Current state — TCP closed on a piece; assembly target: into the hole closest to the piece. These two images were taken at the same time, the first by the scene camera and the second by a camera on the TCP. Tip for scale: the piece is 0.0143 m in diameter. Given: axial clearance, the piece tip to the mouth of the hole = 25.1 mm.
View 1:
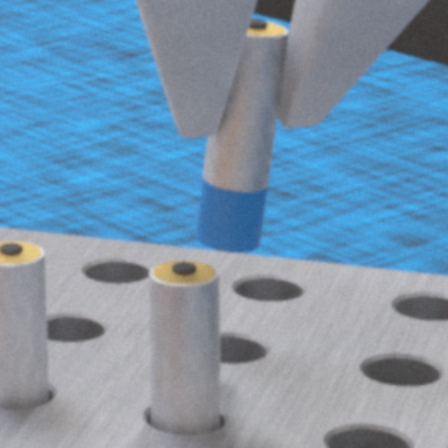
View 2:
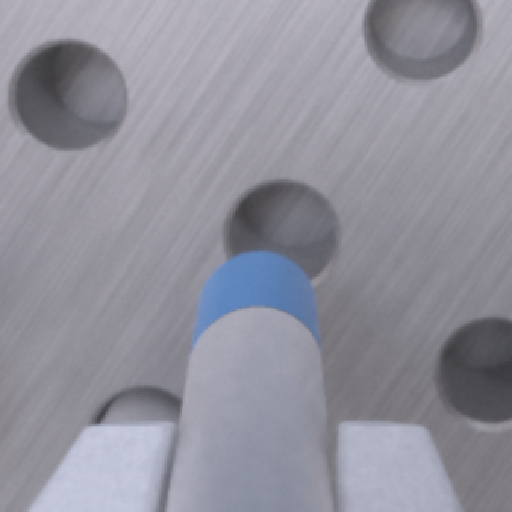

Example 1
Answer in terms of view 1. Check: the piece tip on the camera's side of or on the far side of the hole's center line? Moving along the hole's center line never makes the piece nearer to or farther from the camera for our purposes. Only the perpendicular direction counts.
far side
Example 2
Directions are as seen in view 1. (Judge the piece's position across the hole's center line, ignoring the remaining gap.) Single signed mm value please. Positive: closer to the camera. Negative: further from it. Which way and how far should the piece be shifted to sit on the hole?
1
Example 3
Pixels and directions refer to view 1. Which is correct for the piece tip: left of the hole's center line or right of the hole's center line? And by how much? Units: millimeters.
0 mm
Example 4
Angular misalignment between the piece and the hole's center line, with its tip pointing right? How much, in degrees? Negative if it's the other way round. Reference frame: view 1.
-7
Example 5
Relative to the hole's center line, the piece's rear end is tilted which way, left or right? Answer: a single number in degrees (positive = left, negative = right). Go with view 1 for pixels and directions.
-7
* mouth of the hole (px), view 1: x=230, y=347
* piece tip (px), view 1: x=227, y=241
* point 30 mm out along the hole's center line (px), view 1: x=229, y=222
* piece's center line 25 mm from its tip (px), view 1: x=241, y=135
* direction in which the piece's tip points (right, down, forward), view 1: [-0.06, 0.96, 0.27]
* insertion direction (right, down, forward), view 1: [0.06, 0.97, 0.25]
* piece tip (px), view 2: x=257, y=306
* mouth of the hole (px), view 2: x=282, y=237
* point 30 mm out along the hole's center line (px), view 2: x=254, y=331
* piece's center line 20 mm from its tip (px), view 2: x=254, y=398
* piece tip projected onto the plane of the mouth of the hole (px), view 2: x=280, y=232
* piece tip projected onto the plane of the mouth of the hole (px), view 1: x=227, y=346
